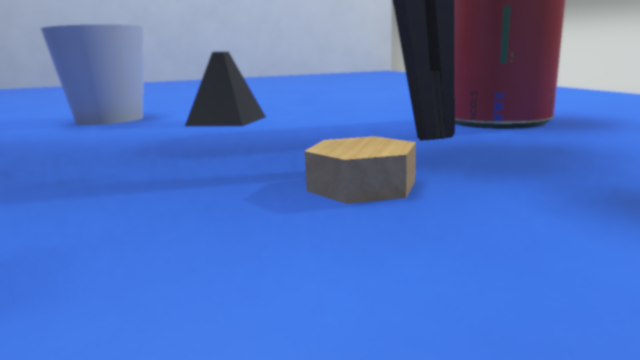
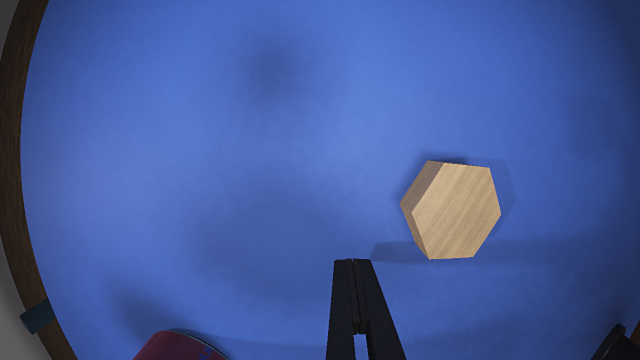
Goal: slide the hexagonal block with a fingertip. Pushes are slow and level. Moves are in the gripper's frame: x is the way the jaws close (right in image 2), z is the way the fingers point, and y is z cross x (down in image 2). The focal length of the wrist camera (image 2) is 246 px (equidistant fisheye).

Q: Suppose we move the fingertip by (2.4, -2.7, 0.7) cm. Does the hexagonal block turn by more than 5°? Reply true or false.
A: true

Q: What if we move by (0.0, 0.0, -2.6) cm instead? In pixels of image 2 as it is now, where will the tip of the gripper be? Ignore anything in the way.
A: (358, 323)

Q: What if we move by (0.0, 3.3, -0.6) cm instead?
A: (347, 326)

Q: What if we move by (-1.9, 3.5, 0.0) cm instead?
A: (304, 319)

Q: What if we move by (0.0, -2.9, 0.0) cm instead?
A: (356, 197)
